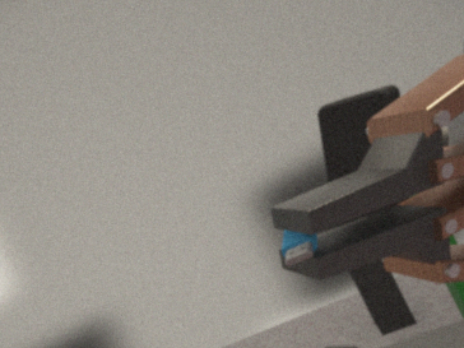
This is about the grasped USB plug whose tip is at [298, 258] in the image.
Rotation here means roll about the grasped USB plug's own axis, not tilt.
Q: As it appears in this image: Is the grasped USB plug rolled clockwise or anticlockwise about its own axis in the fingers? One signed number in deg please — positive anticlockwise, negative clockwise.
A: 16.6
